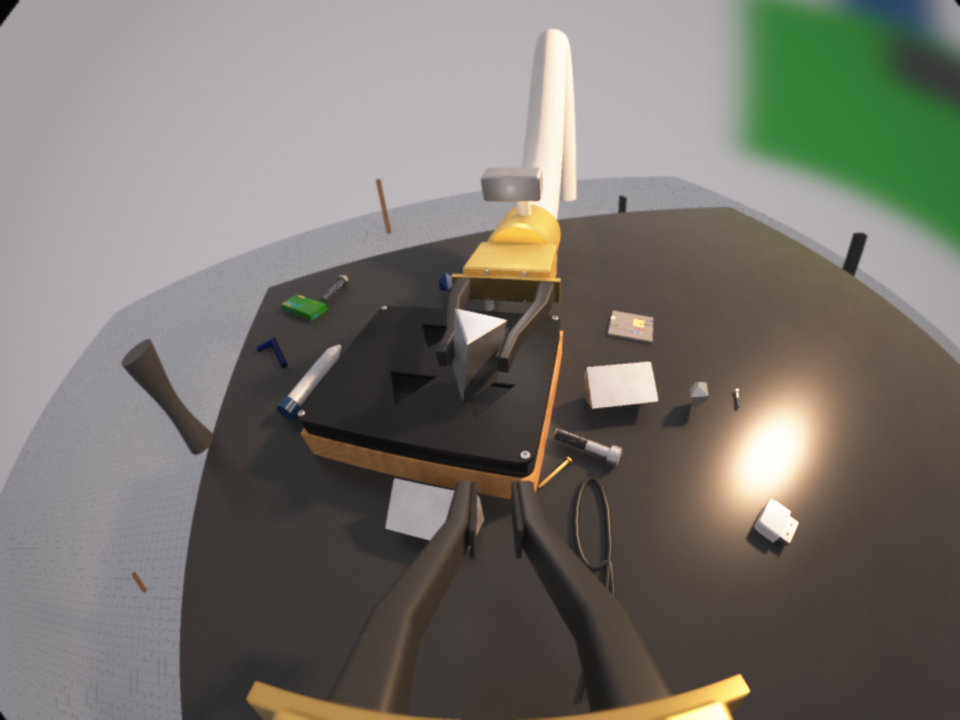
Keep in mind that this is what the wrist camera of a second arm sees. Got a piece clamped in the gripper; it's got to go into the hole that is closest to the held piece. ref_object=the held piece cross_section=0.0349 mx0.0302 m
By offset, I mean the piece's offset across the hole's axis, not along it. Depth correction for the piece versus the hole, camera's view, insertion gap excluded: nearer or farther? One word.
nearer

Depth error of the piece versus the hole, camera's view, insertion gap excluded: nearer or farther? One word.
farther

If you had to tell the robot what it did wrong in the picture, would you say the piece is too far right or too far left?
I'd say it's too far left.

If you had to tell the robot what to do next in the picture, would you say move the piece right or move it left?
I'd say move it right.

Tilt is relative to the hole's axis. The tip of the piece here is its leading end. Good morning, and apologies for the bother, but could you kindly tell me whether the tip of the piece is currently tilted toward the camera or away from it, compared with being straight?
Away

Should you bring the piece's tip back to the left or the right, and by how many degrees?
The right, 9°
